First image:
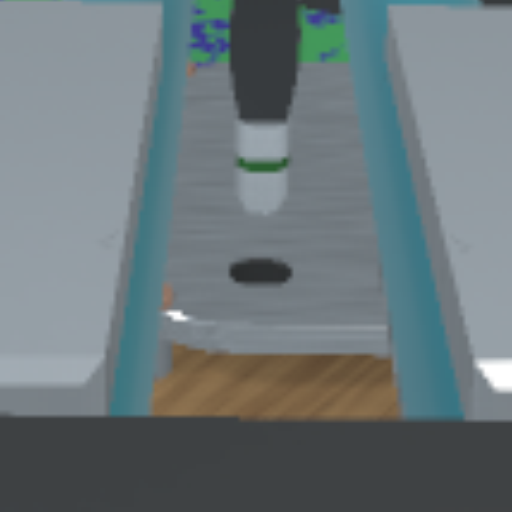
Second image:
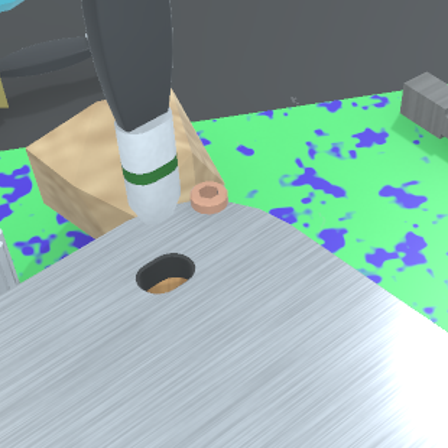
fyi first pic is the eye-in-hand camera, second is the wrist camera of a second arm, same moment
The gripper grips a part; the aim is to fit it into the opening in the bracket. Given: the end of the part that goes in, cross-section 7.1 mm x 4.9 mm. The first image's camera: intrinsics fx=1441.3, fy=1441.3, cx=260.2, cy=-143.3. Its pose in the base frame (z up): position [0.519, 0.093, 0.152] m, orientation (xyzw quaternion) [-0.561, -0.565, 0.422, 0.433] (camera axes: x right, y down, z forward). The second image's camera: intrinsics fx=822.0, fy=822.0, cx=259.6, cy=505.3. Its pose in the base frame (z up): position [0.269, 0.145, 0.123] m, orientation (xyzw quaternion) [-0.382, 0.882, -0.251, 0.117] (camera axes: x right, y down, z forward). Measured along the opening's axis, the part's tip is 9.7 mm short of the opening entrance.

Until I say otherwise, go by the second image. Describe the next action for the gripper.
It's lined up and straight, so slide it straight in.
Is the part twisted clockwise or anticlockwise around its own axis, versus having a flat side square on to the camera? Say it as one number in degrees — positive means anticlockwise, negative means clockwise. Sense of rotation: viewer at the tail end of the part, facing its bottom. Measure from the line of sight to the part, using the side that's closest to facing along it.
33.8
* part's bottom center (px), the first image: (261, 208)
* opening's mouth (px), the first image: (260, 272)
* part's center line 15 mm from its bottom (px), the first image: (263, 107)
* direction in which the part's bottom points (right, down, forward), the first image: [-0.02, 0.96, 0.27]
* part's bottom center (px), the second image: (157, 214)
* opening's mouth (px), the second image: (165, 273)
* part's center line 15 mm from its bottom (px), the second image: (141, 104)
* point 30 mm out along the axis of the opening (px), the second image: (134, 58)
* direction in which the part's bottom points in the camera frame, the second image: [0.01, 0.53, 0.85]
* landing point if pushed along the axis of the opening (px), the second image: (165, 273)
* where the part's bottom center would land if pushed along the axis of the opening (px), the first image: (260, 272)
